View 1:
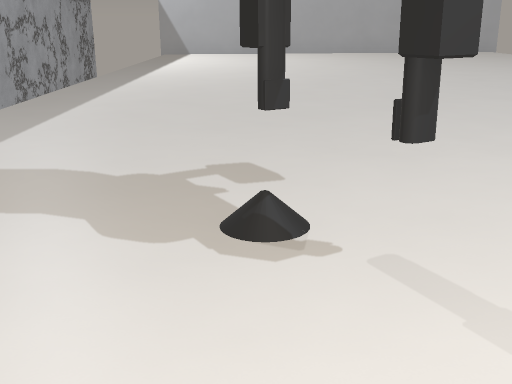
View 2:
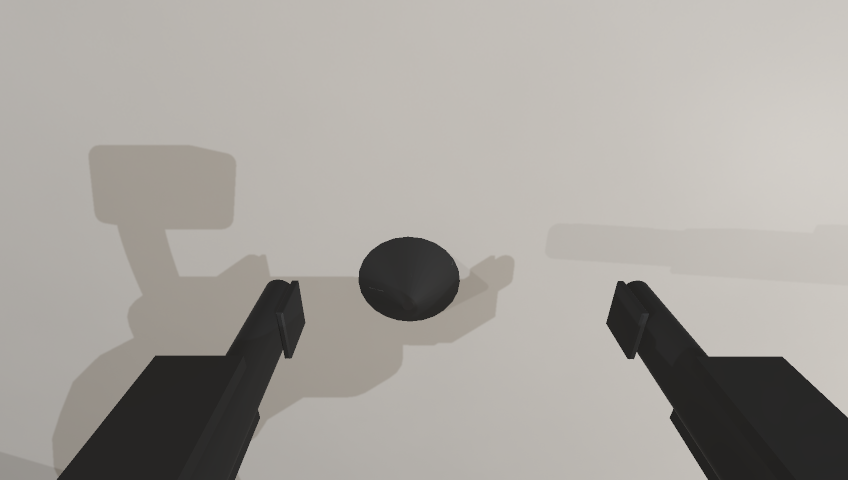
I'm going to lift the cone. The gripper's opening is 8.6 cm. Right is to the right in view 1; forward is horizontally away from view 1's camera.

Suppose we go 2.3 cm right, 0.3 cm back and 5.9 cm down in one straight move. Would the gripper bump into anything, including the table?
Yes.
